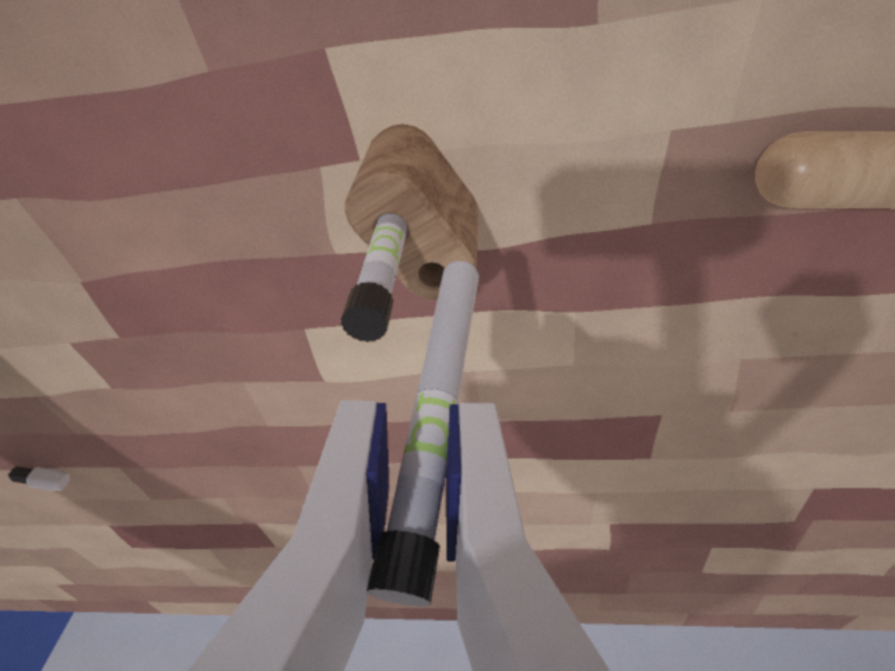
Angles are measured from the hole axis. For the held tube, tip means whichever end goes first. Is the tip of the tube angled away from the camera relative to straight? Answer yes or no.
no

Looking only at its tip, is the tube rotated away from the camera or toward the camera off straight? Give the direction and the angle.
Toward the camera, 11°

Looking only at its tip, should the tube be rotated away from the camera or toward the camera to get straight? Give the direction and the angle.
Away from the camera, 11°

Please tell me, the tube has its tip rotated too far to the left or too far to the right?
Too far to the right.

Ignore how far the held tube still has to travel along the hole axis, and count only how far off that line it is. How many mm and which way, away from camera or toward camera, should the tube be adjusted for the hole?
20.4 mm away from the camera.

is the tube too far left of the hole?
no

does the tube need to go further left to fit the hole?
yes

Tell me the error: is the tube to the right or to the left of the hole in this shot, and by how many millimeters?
To the right, 8.0 millimeters
